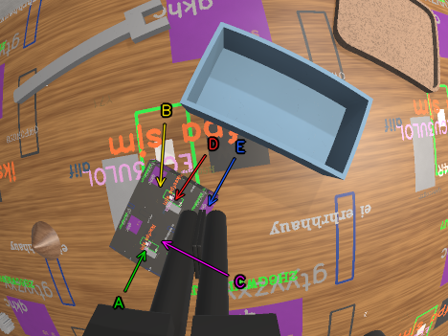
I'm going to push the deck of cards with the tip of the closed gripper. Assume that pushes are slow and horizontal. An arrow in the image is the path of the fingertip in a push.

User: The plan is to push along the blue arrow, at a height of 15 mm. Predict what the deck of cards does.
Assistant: It slides, and turns clockwise by about 10° (seen from above).
